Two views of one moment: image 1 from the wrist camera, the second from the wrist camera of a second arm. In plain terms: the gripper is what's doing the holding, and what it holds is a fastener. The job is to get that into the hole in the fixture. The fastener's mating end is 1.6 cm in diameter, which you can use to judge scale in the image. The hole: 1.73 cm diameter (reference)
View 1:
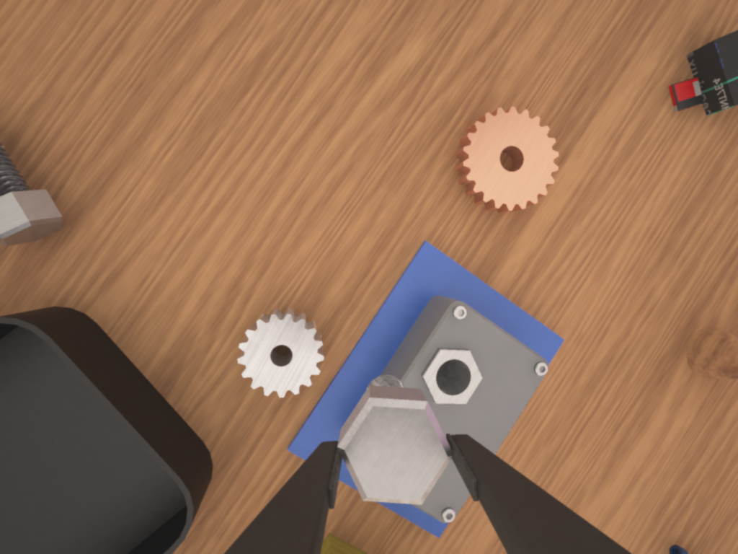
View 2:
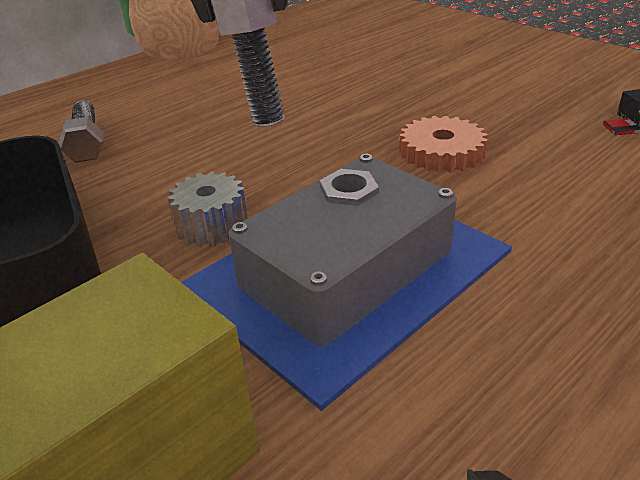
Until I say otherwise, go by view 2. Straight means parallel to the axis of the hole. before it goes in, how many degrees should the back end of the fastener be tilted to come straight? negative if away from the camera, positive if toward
+7°
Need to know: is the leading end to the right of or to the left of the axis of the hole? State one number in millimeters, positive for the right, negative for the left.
-36
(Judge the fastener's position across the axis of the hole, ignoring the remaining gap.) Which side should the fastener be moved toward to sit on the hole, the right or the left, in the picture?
right
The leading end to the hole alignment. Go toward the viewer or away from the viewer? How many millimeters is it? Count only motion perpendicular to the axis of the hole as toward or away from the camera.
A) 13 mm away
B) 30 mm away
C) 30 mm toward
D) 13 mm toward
D
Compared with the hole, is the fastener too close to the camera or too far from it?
Too far
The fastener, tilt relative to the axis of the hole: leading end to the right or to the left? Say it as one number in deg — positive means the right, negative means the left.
7
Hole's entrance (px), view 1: (453, 377)
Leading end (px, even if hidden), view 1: (385, 394)
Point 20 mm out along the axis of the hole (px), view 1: (470, 390)
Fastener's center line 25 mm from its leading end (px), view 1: (389, 413)
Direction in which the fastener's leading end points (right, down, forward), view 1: [0.00, 0.05, 1.00]
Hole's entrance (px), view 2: (349, 182)
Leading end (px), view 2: (269, 121)
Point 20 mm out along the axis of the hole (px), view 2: (348, 146)
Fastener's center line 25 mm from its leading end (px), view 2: (257, 68)
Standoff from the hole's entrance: 29 mm
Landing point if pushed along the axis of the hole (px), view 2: (275, 174)
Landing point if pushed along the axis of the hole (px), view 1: (373, 373)
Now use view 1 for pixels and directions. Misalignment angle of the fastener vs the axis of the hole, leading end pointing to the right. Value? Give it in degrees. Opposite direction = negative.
9
